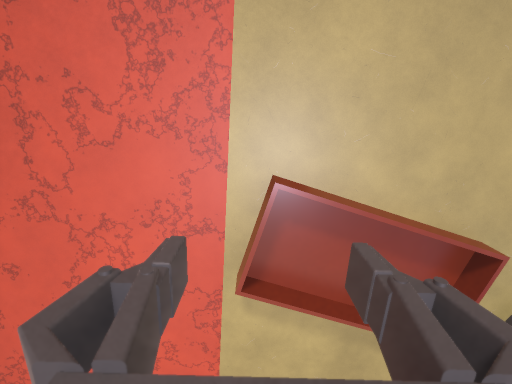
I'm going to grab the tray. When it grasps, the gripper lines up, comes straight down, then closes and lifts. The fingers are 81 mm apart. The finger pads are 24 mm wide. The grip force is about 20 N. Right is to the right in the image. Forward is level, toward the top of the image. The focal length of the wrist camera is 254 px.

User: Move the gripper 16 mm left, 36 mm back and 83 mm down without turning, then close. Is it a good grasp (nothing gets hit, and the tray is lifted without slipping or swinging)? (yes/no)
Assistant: yes

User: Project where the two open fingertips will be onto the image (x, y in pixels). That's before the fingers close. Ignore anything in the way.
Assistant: (196, 245) and (291, 248)

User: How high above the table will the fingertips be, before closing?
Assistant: 19 mm

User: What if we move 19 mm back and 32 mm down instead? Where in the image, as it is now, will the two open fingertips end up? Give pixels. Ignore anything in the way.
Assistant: (202, 258) and (327, 263)

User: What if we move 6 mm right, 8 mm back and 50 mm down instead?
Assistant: (214, 231) and (329, 235)

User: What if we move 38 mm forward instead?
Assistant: (181, 186) and (356, 194)

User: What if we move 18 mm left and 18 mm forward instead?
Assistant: (147, 226) and (314, 233)
